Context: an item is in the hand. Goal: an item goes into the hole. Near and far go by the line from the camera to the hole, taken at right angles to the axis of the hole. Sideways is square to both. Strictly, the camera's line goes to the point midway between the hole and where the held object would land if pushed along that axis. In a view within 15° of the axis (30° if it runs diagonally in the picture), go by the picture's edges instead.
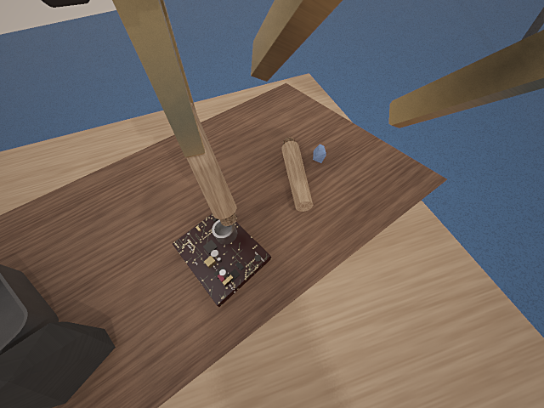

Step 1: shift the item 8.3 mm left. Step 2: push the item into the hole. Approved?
No. Swing the item's back end 15.4 degrees to the near side, pivoting on its leading end. Then make that move, and slide it straight in.
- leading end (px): [229, 220]
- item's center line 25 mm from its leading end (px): [220, 200]
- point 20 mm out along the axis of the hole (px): [216, 216]
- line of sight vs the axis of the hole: 34.2 degrees
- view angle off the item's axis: 50.6 degrees
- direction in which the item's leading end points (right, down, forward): [0.20, 0.75, 0.63]
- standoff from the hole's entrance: 6.5 mm
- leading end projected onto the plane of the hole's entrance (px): [231, 223]
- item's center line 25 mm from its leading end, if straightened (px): [221, 205]
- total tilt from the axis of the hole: 15.5 degrees
